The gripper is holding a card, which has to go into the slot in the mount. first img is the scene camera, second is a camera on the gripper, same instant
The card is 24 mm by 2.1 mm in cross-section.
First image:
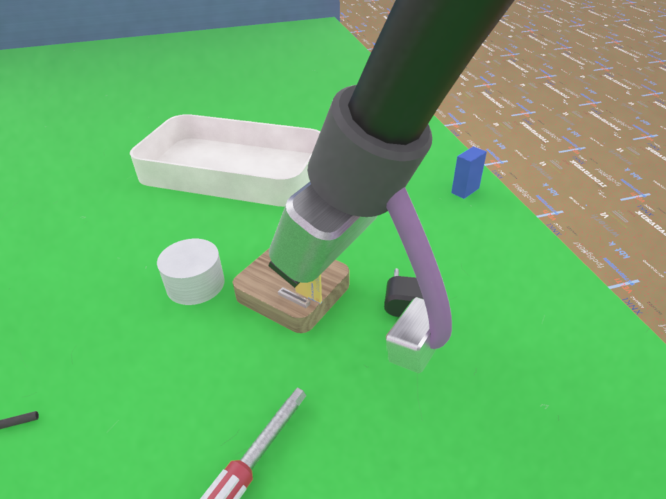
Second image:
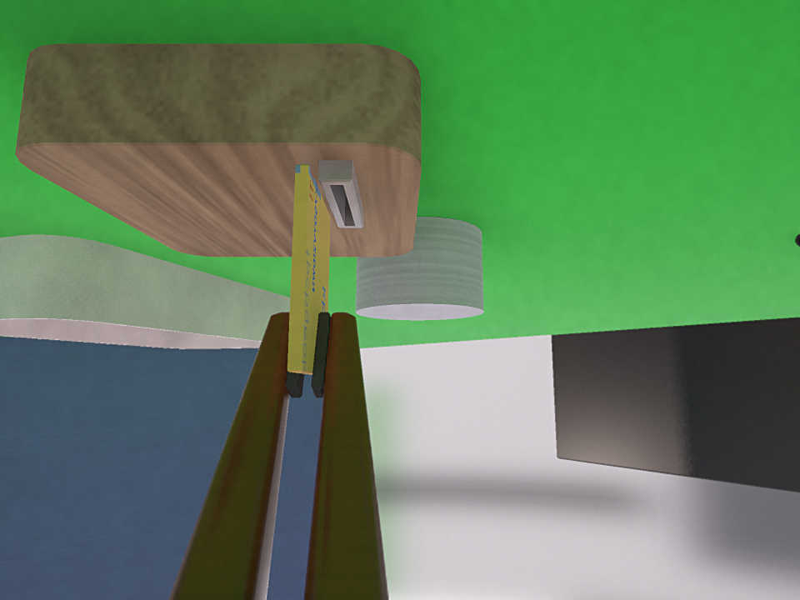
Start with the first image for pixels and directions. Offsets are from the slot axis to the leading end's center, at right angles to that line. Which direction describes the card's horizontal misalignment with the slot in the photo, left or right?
Right

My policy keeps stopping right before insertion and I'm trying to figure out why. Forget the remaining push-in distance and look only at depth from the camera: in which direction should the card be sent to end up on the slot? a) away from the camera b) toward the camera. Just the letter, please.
a
